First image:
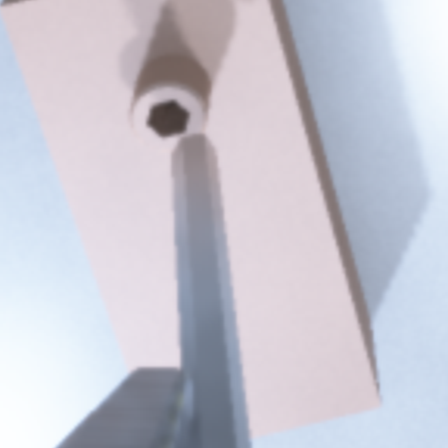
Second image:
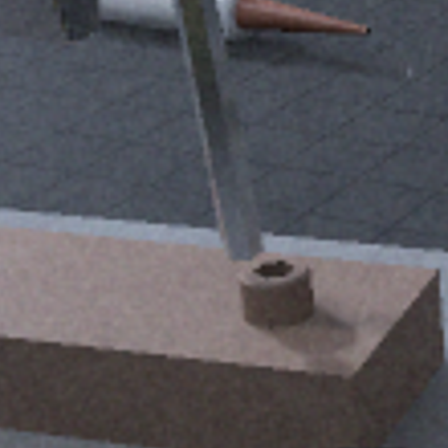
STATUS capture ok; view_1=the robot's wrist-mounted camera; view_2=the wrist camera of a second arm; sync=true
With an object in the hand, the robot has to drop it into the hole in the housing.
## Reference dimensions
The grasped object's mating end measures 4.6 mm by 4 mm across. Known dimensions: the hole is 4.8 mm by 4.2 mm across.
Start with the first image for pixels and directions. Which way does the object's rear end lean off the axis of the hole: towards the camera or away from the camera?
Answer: towards
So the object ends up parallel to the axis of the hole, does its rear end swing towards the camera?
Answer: no
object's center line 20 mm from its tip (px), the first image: (205, 299)
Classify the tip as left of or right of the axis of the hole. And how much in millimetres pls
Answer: 3.0 mm right
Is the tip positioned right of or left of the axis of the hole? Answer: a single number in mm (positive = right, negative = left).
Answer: +3.0
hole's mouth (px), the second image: (274, 269)
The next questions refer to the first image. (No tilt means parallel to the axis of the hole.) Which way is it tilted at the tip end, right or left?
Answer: left
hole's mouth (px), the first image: (168, 119)
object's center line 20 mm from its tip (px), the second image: (213, 95)
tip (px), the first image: (193, 150)
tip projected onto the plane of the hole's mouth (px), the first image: (195, 132)
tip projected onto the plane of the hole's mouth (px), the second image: (247, 276)
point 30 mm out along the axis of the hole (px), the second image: (246, 17)
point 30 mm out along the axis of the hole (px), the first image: (125, 366)
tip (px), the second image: (244, 253)
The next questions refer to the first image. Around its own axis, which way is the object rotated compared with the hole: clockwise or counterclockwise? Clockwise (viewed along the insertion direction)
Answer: clockwise
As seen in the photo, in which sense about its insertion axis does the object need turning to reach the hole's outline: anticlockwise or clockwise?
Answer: anticlockwise
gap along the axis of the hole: 2.9 mm
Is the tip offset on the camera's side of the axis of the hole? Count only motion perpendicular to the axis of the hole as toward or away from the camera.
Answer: no
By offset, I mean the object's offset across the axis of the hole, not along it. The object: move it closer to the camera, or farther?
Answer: Closer
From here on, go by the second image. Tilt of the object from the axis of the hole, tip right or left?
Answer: right
